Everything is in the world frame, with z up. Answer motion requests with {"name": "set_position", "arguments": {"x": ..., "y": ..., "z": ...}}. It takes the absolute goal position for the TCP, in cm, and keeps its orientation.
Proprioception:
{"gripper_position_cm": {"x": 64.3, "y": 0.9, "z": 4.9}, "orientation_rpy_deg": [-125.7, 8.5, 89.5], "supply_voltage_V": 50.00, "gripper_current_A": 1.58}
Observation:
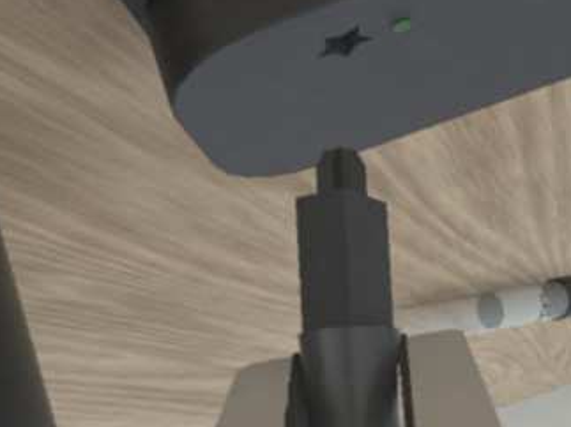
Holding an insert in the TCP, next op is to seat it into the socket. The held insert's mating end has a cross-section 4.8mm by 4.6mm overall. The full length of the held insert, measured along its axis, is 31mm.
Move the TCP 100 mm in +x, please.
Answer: {"name": "set_position", "arguments": {"x": 74.3, "y": 0.9, "z": 4.9}}
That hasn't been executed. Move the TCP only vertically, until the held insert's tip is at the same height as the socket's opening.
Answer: {"name": "set_position", "arguments": {"x": 64.3, "y": 0.9, "z": 3.9}}
